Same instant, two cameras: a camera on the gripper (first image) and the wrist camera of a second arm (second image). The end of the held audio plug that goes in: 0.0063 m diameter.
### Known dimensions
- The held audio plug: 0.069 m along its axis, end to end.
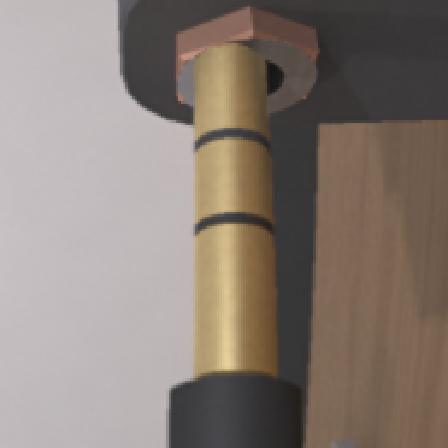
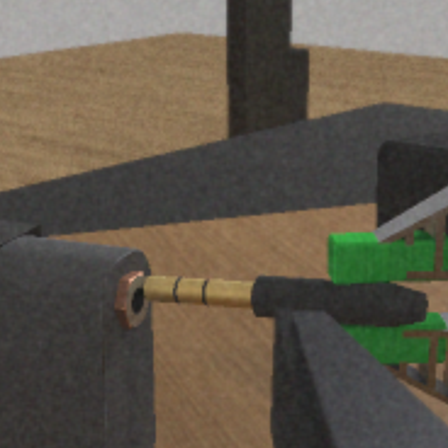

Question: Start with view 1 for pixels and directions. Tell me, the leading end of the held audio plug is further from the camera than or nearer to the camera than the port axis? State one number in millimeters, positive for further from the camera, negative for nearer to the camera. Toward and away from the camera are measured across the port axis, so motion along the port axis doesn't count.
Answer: -4.3
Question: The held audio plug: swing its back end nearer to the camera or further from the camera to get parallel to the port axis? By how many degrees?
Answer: nearer, 0.4°
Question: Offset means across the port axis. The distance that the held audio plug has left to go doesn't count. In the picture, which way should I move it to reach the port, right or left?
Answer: right
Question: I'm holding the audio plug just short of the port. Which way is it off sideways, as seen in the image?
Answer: Left.
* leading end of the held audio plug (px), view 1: (229, 57)
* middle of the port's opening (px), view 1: (247, 80)
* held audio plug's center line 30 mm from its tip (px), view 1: (235, 393)
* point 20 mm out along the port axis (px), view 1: (269, 283)
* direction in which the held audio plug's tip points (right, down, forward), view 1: [0.04, -0.89, 0.45]
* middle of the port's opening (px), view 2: (137, 300)
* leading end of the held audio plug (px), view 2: (146, 288)
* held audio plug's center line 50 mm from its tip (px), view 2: (340, 301)
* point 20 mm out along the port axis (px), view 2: (213, 310)
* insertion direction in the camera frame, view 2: [-0.91, -0.12, 0.41]
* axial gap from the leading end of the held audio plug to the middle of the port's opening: 0.3 mm
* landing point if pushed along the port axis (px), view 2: (145, 288)
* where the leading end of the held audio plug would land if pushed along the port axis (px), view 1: (228, 54)
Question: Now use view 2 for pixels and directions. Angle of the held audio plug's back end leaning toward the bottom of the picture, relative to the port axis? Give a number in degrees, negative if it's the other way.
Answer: -3.1
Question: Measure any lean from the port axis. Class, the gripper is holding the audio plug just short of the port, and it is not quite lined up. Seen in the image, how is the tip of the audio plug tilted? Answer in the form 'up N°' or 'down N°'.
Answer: down 3.1°
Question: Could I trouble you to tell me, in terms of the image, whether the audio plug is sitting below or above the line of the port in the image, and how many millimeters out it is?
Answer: Above, 3.3 mm
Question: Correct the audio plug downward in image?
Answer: Yes
